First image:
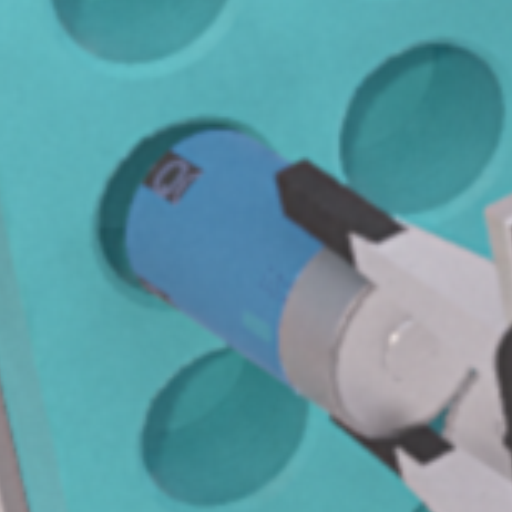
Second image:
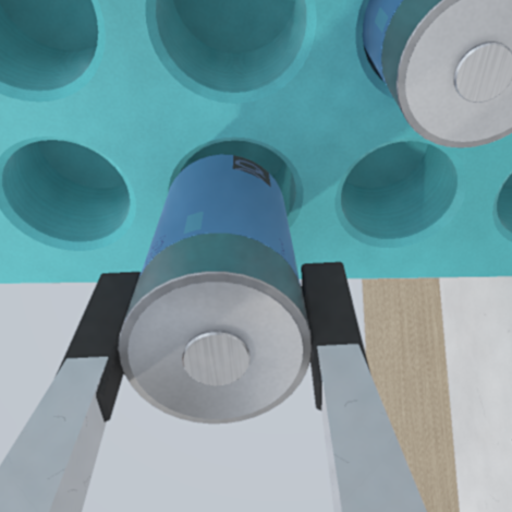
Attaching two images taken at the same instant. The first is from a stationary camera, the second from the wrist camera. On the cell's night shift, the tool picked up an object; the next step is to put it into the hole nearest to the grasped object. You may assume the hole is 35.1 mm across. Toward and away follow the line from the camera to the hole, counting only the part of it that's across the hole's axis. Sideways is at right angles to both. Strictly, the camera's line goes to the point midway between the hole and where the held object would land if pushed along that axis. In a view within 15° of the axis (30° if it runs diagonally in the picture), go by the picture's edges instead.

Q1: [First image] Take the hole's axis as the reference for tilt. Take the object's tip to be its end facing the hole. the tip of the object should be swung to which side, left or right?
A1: right
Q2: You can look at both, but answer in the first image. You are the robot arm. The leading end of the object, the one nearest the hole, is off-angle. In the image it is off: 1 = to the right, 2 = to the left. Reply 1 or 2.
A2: 2
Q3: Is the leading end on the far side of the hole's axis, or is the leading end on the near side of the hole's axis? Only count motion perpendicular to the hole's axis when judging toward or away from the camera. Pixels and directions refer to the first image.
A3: near side
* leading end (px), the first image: [202, 216]
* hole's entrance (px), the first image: [191, 214]
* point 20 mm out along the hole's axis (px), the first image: [234, 262]
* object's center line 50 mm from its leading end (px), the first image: [369, 321]
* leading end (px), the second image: [225, 211]
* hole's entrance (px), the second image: [236, 198]
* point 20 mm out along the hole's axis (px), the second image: [235, 241]
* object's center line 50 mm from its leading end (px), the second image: [219, 317]
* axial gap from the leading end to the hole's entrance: 6.4 mm
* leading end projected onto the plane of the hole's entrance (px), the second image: [226, 198]
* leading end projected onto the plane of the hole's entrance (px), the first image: [189, 201]
